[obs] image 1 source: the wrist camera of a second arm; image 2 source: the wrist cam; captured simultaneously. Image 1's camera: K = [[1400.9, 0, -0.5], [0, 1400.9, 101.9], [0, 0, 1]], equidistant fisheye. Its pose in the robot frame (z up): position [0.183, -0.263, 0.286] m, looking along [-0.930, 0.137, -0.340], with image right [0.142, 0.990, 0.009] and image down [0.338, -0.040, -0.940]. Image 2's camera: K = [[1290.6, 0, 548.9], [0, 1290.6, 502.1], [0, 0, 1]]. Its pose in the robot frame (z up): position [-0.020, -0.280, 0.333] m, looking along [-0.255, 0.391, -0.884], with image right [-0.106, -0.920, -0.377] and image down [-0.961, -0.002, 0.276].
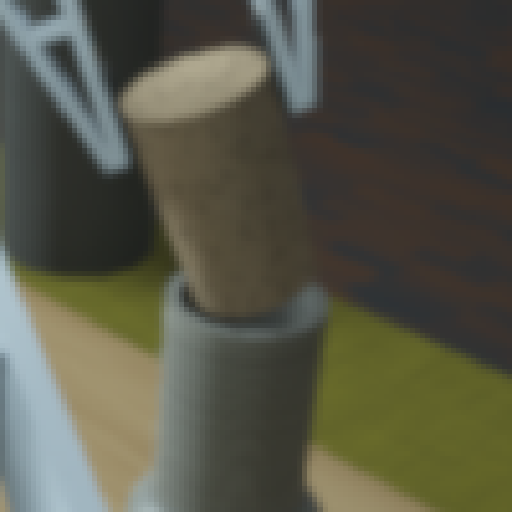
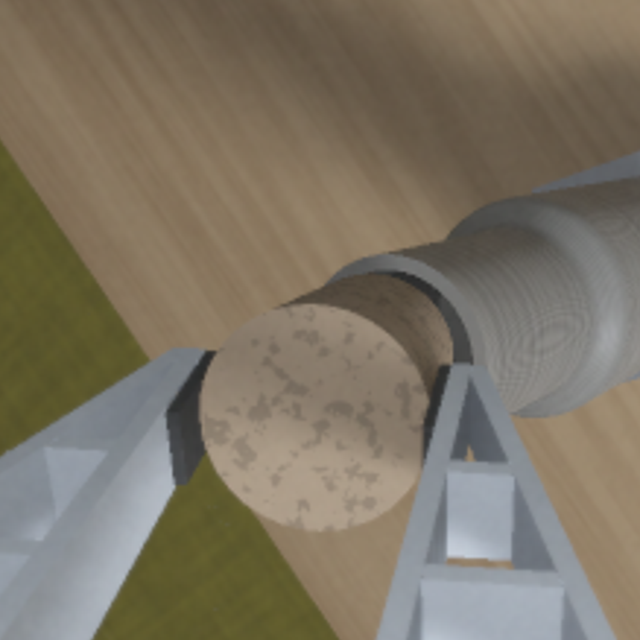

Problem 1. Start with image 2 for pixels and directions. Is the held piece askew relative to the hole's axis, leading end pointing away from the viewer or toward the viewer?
away

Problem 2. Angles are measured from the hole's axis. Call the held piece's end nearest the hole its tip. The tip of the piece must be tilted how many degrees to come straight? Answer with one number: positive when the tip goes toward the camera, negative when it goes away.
+19°

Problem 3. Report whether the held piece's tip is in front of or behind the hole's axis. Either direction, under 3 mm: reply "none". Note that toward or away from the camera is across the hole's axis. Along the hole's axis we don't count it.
none

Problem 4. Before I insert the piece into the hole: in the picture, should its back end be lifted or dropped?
Lifted

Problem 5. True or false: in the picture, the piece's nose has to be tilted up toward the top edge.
False
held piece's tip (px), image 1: [256, 280]
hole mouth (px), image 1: [247, 297]
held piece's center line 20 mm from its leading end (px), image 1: [228, 191]
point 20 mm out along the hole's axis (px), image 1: [256, 203]
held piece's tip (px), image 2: [373, 354]
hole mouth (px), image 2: [393, 358]
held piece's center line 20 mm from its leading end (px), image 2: [349, 381]
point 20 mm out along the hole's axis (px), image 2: [325, 383]
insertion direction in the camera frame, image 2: [0.38, -0.28, 0.88]
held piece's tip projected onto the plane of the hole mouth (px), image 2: [387, 349]
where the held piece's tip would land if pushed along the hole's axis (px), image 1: [254, 300]

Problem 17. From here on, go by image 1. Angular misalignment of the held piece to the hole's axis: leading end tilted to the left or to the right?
right

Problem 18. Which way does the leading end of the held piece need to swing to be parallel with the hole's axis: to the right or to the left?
left
